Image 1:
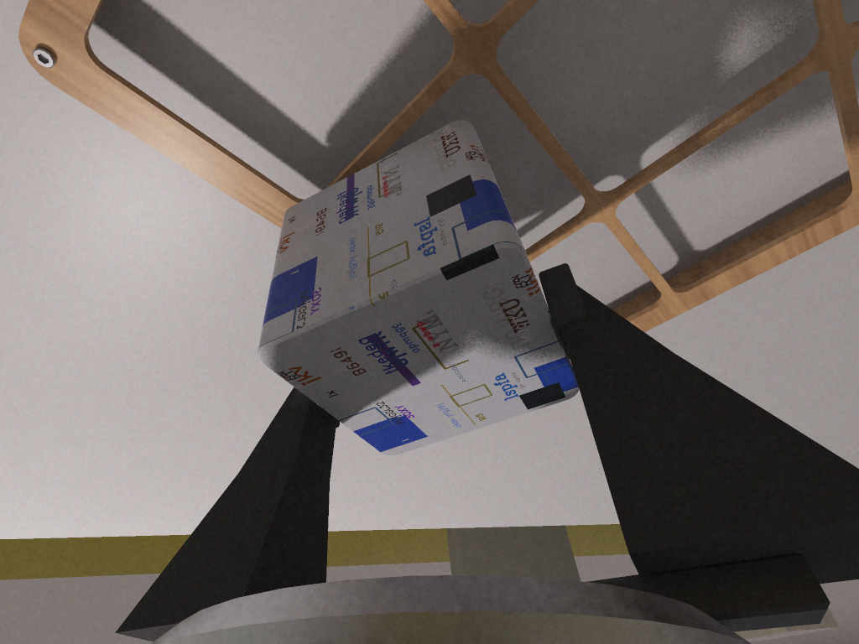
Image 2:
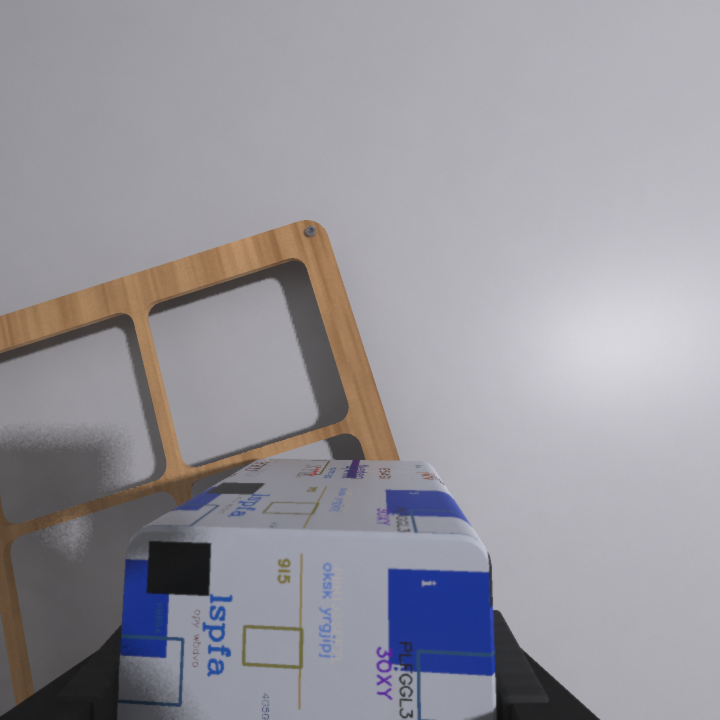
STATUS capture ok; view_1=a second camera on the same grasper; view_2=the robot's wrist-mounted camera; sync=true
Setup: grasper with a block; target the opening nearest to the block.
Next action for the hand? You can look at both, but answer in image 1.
Swing the block's tail end 2.0° away from the camera, pivoting on its leading end. Roll it 17.6° counterclockwise, as seen from its tail end. Shift the block 15 mm right and 4 mm toward the camera. Then slide it straight in.

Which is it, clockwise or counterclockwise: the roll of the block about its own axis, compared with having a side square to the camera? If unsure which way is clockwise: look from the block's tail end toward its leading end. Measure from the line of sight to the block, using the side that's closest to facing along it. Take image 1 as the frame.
counterclockwise
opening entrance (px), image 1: (458,213)
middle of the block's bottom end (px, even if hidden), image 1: (415,242)
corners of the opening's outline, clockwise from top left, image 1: (318,217), (474,63), (593,209), (449,307)
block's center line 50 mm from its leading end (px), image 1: (434,370)
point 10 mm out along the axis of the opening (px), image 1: (463,233)
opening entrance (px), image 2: (295,548)
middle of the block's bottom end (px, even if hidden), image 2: (340,557)
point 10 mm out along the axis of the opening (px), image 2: (287,564)
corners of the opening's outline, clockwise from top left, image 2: (183,484), (356,429), (414,617), (229,675)
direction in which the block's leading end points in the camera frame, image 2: [0.06, 0.08, 0.99]
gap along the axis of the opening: 5 mm
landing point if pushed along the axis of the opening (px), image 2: (341,549)
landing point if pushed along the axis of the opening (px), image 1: (414,232)

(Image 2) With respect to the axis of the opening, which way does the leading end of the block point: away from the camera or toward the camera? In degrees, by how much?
toward, 2.1°

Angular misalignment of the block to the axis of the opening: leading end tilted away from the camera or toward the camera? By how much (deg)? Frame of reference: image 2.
toward, 2.1°
